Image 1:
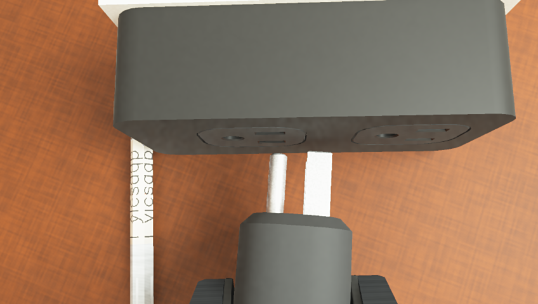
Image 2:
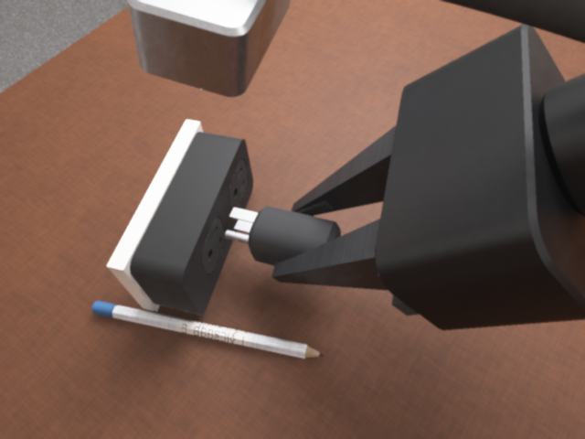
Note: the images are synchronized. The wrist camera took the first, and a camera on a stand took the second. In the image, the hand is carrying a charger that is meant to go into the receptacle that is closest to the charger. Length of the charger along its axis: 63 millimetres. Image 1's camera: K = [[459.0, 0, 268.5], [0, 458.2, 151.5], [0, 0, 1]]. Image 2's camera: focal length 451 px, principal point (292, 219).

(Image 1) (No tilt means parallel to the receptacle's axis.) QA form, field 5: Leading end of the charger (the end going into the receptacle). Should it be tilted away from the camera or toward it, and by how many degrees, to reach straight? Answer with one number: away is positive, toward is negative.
-3°
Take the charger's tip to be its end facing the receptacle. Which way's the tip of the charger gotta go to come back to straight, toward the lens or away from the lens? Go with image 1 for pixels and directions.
Toward
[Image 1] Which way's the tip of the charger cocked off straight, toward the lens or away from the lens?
Away
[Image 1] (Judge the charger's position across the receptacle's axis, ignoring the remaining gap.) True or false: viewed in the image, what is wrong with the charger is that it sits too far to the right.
True
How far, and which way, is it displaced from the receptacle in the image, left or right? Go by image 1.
13.1 mm right
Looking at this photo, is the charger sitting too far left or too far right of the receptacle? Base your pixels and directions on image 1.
It's sitting too far right.
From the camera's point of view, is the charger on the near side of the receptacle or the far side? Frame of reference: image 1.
The near side.
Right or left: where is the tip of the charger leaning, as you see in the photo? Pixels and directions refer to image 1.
right
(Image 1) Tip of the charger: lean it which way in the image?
Left
